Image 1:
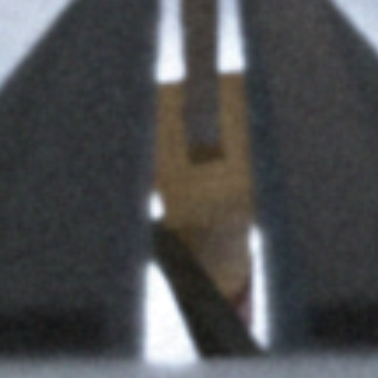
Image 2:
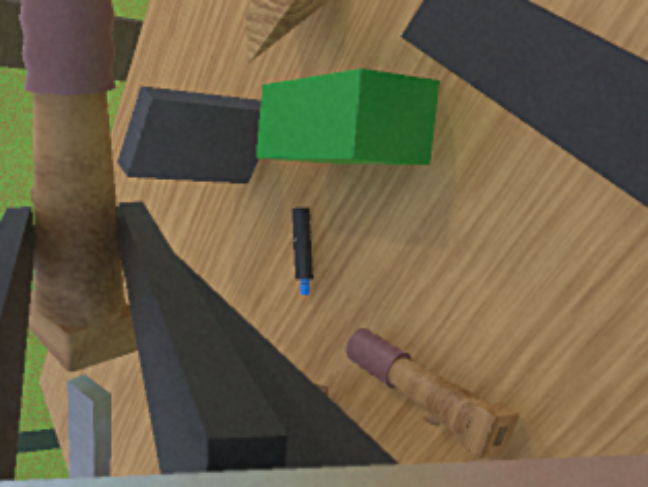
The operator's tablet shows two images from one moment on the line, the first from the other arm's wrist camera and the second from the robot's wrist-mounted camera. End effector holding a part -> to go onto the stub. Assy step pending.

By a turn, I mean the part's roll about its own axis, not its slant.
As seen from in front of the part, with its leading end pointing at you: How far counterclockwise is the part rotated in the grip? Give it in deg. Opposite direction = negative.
-26
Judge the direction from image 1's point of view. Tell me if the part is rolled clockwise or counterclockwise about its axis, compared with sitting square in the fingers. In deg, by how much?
clockwise, 26 deg
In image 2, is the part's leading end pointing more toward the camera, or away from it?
away
